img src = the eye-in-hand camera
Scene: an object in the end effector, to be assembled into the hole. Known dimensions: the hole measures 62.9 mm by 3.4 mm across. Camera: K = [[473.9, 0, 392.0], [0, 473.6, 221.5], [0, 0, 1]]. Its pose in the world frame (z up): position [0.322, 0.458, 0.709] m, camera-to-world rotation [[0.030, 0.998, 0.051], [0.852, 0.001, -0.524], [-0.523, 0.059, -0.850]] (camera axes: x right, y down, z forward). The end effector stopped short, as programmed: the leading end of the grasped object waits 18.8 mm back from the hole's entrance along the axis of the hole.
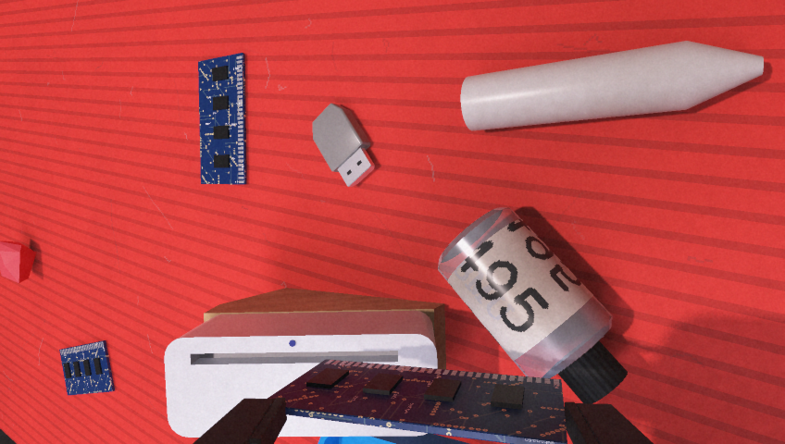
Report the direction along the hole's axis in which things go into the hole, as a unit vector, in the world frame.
[0.00, -0.48, -0.87]

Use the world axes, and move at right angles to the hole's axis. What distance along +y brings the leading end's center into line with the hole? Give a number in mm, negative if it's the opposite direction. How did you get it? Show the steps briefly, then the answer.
Move right ≈ -38.3 mm, along [0.34, 0.82, -0.46]
Move farther from the camera ≈ 16.3 mm, along [0.94, -0.30, 0.16]
y: -38.3 × 0.82 + 16.3 × -0.3 = -36.3 mm
=> -36.3

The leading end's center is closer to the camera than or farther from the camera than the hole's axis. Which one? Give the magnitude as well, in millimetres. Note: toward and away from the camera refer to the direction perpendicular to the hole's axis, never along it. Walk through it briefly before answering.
Leading end at (434, 371), hole at (293, 357)
Gap along the axis ≈ 18.8 mm
Pushed straight in, it lands at (431, 348)
Its miss has a component of 53.6 px closer to the camera
Scale that way ≈ 3.29 px/mm
Offset = 53.6 / 3.29 = 16.3 mm
=> closer, 16.3 mm

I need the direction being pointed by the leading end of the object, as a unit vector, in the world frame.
[0.04, -0.24, -0.97]

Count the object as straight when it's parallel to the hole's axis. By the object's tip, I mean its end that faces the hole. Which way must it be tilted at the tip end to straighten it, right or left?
left

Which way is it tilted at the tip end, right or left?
right

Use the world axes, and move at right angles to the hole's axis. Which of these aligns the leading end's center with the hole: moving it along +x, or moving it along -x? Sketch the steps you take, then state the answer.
Move right ≈ -38.3 mm, along [0.34, 0.82, -0.46]
Move farther from the camera ≈ 16.3 mm, along [0.94, -0.30, 0.16]
x: -38.3 × 0.34 + 16.3 × 0.94 = 2.3 mm
=> +x
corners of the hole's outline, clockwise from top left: (190, 353), (397, 350), (398, 361), (190, 364)
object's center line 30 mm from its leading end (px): (400, 420)
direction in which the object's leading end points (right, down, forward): [0.31, -0.02, 0.95]
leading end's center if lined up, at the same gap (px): (274, 382)
